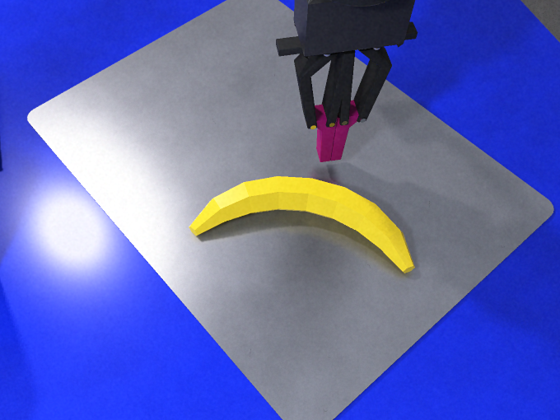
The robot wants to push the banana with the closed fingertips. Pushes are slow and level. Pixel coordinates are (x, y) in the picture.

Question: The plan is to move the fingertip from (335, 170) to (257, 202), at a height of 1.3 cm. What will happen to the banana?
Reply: It slides, and turns counterclockwise by about 20° (seen from above).
